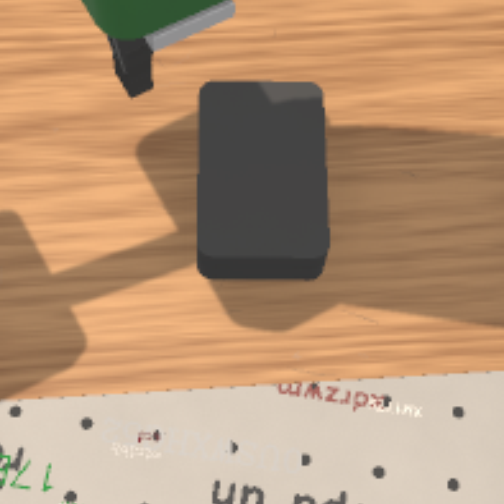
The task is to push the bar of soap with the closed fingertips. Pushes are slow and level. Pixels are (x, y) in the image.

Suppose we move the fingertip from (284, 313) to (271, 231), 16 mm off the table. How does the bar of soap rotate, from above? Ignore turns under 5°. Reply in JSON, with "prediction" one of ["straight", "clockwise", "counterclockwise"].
{"prediction": "straight"}
